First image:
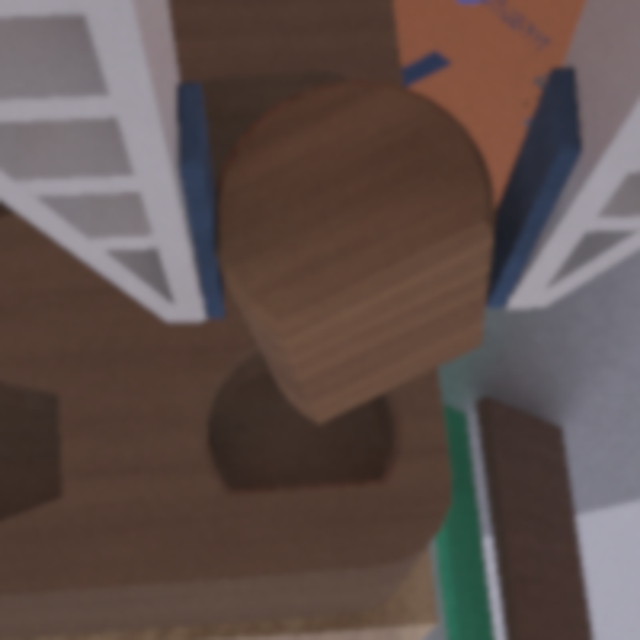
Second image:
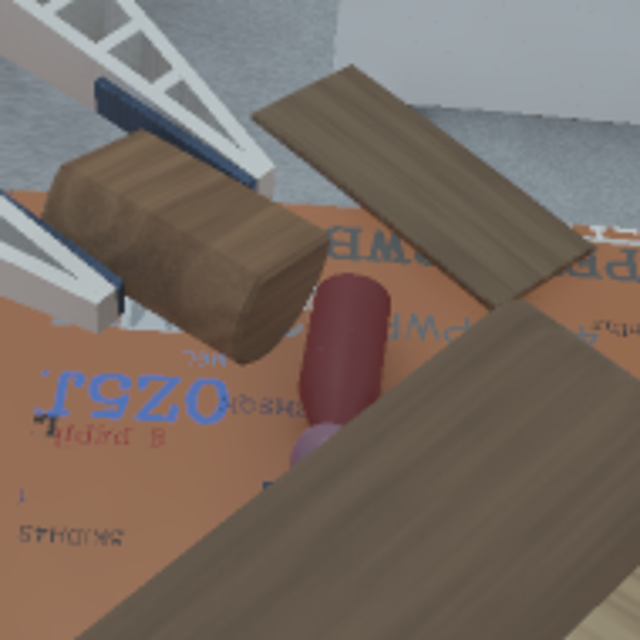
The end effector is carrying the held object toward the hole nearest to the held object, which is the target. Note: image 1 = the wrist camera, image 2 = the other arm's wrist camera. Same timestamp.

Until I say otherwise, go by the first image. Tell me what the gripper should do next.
Tilt the held object's tail end 8° to the right and 7° further from the camera, pivoting on its leading end. Turn it 20° clockwise, as seen from its tail end. Shift the held object 6.3 mm to the left and 2.2 mm nearer to the camera. Then push it straight in.
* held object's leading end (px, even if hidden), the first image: (373, 333)
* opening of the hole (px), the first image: (301, 428)
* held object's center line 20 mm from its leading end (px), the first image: (362, 278)
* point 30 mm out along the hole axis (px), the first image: (315, 354)
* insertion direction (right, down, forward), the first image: [-0.02, 0.24, 0.97]
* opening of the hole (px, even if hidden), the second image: (428, 446)
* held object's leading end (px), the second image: (285, 294)
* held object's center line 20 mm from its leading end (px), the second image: (181, 234)
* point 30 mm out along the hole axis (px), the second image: (278, 333)
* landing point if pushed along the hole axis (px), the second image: (458, 422)
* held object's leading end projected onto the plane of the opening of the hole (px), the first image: (346, 424)
